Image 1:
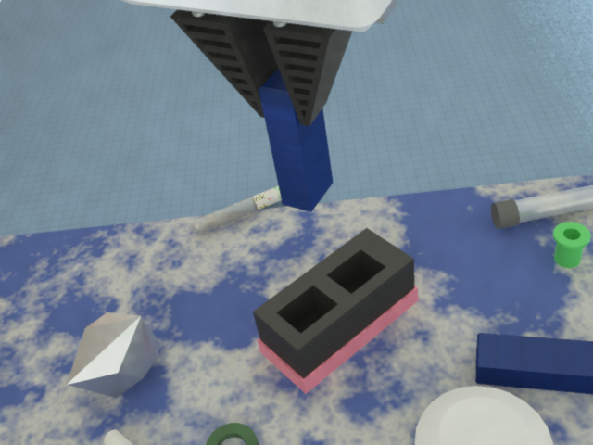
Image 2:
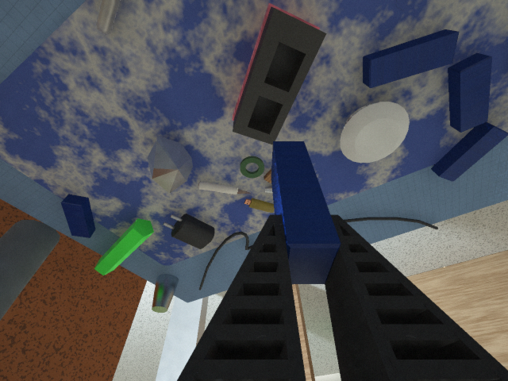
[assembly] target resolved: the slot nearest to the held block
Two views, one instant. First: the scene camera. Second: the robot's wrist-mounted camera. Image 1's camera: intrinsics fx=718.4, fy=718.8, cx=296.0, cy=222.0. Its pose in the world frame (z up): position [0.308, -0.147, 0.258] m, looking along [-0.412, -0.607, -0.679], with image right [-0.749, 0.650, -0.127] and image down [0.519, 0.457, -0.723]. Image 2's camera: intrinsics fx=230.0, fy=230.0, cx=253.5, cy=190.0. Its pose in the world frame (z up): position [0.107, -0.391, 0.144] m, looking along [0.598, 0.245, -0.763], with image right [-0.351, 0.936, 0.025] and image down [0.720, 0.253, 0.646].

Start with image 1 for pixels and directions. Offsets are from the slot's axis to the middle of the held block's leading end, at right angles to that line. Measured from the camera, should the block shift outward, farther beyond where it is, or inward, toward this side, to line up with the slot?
Inward

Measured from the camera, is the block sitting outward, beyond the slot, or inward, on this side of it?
Outward

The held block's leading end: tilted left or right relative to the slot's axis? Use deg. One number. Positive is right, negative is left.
0.7

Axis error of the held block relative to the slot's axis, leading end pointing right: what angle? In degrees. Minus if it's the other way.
0.7

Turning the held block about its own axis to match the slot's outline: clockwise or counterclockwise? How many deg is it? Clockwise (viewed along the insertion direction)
Clockwise, 20.6°

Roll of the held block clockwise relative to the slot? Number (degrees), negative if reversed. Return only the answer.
-20.6

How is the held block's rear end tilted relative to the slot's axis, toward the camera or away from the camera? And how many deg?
Away, 1.2°

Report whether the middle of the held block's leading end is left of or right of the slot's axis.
Right

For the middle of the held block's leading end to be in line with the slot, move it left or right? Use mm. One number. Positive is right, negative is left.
-9.8
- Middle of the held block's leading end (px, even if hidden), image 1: (308,194)
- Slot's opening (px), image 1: (307,308)
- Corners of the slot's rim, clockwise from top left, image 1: (276,312), (313,285), (338,304), (300,333)
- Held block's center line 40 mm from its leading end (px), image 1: (295,123)
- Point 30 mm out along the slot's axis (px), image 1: (300,270)
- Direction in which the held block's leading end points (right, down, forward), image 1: [0.14, 0.73, 0.66]
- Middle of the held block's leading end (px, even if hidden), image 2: (286,159)
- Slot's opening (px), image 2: (264,116)
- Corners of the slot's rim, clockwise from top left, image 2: (259,95), (283,104), (269,134), (247,126)
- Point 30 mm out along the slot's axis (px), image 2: (267,133)
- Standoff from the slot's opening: 75.9 mm
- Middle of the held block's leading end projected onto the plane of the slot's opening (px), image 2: (273,106)
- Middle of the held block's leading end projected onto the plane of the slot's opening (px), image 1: (324,301)

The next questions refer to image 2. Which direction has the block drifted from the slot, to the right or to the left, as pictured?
It has drifted to the right.

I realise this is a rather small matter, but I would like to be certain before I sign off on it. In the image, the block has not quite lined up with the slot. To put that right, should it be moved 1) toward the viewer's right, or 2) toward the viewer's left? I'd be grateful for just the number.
2
